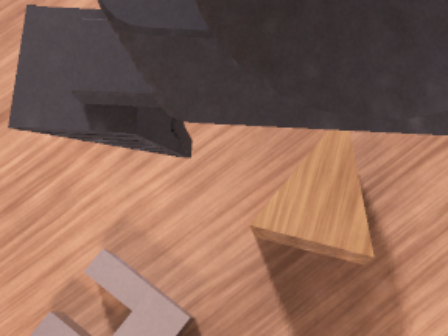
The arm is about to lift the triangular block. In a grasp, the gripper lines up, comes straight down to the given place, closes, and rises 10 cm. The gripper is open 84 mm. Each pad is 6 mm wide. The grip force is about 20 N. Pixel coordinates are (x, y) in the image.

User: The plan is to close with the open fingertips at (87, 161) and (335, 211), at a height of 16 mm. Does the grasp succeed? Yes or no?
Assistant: No
